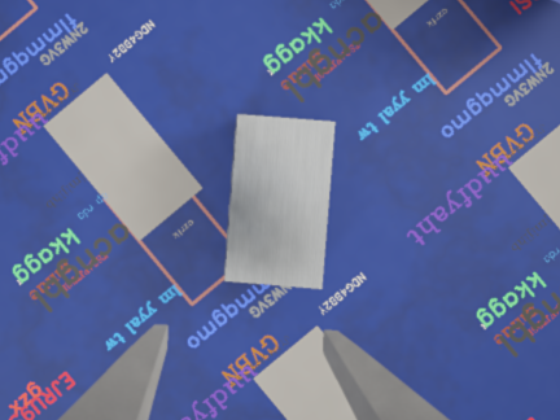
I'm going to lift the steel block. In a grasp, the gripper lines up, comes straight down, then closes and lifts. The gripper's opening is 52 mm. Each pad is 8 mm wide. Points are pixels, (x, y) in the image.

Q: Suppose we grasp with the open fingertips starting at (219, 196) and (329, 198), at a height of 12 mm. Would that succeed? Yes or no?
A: Yes
